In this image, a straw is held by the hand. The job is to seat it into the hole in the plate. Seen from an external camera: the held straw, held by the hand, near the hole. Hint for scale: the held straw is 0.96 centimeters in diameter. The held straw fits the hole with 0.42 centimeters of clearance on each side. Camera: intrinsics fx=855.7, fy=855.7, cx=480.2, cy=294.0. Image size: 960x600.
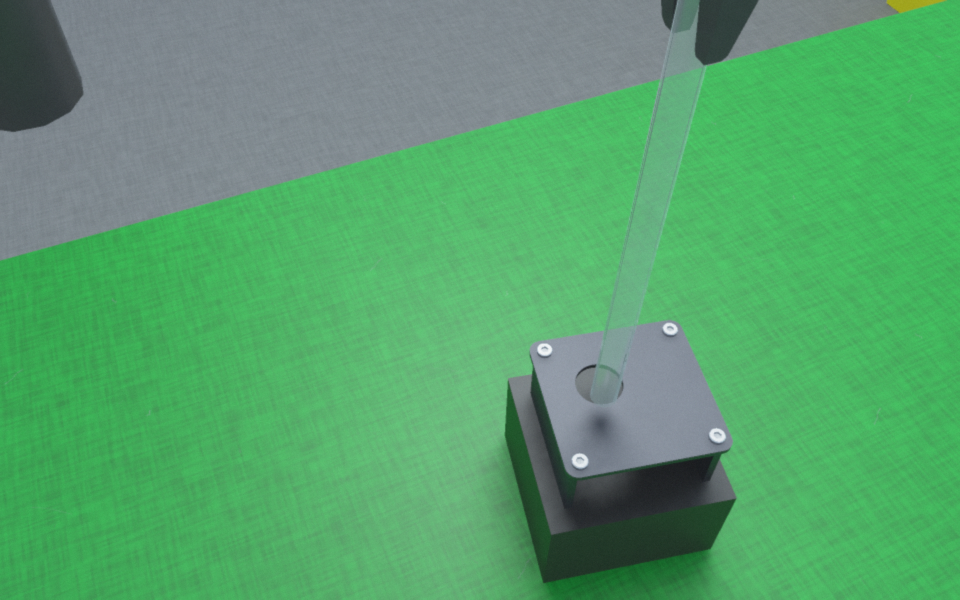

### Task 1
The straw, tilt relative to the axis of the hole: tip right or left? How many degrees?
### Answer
1 degree left
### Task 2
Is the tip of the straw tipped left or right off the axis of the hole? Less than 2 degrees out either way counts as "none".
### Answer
none
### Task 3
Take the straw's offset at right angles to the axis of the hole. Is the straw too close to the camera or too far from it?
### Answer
Too close
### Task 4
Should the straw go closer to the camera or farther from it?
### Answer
Farther
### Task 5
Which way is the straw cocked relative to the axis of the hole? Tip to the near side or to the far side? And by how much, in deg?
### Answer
1 degree to the far side
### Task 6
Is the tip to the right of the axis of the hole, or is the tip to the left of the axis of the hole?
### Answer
right
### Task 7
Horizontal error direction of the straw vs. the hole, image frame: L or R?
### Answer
R
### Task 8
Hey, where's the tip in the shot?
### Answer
(603,395)
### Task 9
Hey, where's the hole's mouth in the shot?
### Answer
(599,383)
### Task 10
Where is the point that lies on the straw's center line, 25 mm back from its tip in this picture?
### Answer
(613,355)
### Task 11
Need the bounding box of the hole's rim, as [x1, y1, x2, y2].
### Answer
[575, 364, 623, 404]
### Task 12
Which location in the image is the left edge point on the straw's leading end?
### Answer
(590,392)
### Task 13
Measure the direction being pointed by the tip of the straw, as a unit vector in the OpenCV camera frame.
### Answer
[-0.02, 0.63, 0.78]
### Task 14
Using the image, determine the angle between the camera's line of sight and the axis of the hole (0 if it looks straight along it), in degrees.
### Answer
35
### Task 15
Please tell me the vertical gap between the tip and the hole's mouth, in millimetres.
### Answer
9.5
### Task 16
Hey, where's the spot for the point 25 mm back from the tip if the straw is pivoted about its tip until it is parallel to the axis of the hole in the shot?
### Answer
(612,354)
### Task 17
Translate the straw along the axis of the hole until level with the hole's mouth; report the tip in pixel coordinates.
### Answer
(600,410)
